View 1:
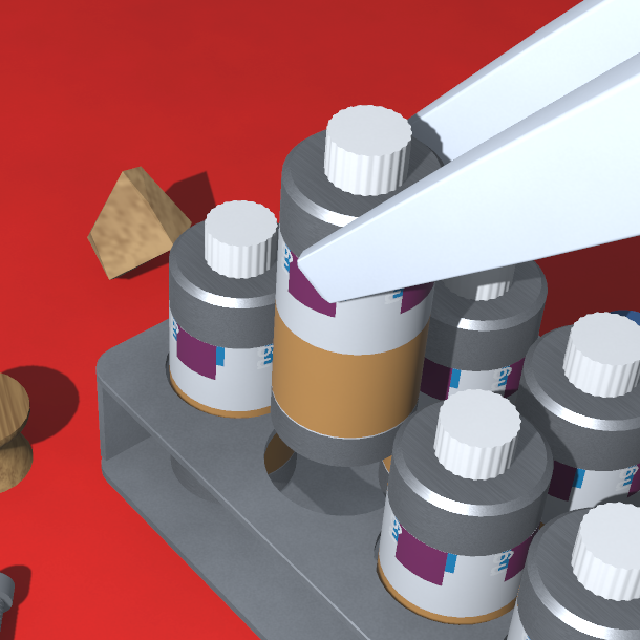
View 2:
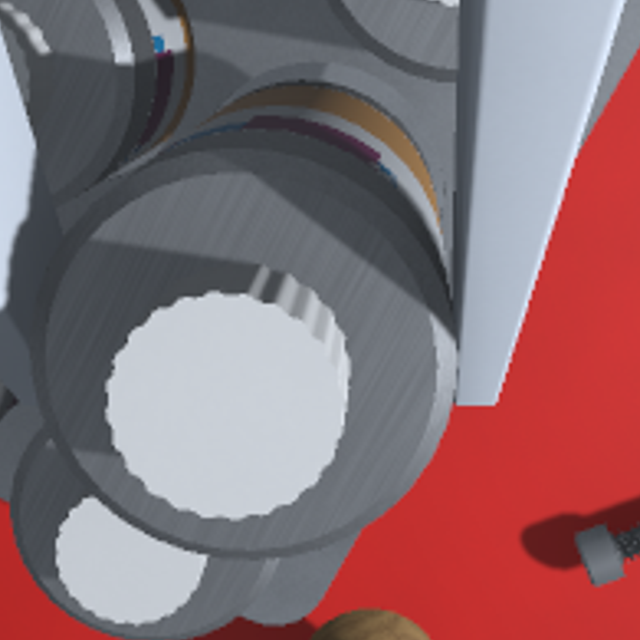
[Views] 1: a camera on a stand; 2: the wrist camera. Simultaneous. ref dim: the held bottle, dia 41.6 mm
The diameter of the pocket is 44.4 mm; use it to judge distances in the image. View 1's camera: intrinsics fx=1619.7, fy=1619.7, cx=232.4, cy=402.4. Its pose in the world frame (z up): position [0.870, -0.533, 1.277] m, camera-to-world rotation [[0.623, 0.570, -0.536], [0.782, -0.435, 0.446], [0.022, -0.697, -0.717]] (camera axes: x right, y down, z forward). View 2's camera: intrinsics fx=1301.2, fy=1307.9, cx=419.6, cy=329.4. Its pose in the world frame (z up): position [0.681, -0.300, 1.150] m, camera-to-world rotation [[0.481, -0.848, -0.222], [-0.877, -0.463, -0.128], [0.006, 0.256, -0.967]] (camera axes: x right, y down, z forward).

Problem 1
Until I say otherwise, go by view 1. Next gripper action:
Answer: It's lined up and straight, so push it straight in.
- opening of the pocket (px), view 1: (338, 458)
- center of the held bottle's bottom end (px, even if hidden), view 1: (342, 417)
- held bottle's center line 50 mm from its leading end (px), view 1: (354, 288)
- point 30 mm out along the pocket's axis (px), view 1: (346, 386)
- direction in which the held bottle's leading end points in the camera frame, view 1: [-0.02, 0.69, 0.72]
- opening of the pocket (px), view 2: (317, 191)
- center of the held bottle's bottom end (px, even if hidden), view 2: (307, 209)
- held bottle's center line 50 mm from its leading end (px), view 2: (279, 277)
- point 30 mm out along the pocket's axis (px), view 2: (303, 221)
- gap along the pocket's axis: 17.0 mm
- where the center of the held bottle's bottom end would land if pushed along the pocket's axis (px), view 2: (315, 193)
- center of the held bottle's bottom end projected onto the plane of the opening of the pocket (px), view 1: (338, 457)
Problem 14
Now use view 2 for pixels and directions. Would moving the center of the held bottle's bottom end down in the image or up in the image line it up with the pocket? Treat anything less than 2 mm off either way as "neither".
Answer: neither
